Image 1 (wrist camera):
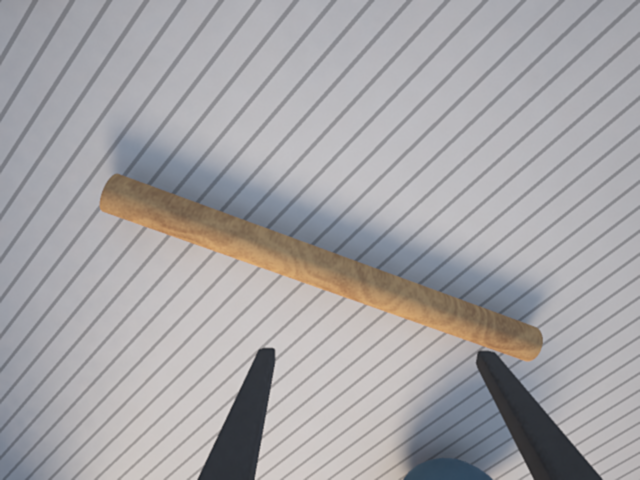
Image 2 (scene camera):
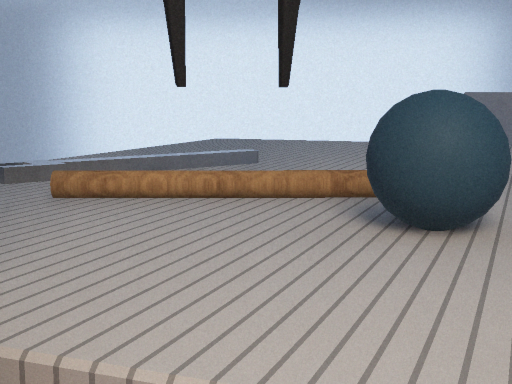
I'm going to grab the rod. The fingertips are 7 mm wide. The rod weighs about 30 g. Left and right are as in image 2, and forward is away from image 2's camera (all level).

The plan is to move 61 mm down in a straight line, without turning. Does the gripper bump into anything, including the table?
Yes
